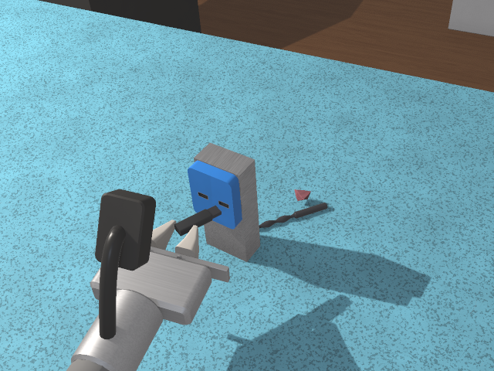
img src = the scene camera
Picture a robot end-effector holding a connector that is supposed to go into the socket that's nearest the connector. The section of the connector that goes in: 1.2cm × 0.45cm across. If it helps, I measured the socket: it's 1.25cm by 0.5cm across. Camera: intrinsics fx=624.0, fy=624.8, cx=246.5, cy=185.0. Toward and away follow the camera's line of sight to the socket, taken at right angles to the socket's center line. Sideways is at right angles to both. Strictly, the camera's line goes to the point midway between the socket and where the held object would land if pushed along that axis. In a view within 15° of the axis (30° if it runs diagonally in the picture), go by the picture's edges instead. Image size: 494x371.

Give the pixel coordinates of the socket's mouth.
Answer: (223, 204)
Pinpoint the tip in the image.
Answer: (218, 209)
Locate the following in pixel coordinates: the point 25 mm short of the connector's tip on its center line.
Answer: (198, 219)
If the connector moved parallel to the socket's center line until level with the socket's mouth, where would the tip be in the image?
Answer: (223, 204)
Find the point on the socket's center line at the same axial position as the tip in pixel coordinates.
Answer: (218, 210)
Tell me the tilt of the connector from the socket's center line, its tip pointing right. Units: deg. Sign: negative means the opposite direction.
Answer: 19
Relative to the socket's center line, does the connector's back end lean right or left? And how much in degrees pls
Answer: 19 degrees left
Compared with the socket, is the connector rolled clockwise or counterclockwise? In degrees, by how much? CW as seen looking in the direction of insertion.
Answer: Hard to tell from this view: somewhere between 32 degrees clockwise and 6 degrees counterclockwise. A closer look or another angle would help.
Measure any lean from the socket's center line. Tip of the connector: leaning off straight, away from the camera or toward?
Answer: Toward
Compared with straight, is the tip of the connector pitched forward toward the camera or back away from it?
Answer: The tip is pitched forward toward the camera.
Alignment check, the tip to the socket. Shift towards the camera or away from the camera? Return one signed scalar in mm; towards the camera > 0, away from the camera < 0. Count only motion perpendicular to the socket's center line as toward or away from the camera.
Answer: -0.9
